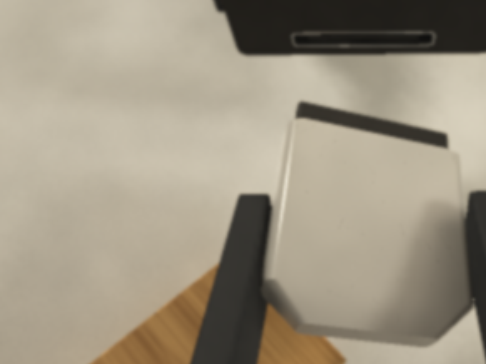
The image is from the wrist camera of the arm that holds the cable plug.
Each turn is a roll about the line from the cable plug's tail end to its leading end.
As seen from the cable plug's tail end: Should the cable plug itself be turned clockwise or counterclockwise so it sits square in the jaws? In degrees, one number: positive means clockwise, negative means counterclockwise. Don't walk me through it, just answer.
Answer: -18
